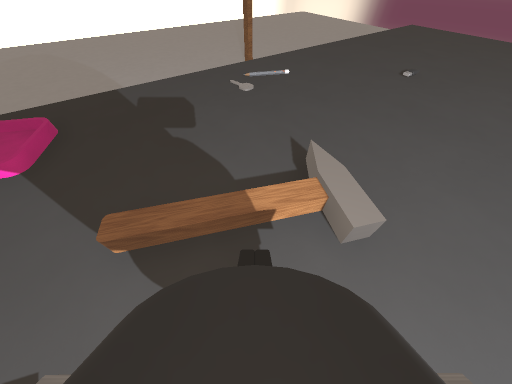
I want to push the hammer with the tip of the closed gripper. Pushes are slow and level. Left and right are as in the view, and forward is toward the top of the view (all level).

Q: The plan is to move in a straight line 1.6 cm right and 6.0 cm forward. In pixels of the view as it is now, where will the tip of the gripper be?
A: (272, 194)

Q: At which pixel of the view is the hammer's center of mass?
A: (324, 193)

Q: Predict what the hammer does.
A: It slides, and turns clockwise by about 20° (seen from above).
